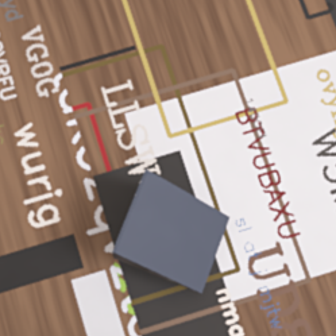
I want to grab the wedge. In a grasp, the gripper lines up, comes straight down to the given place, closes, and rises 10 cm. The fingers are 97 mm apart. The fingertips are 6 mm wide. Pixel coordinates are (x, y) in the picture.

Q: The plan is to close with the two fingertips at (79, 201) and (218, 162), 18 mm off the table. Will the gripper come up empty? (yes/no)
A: yes
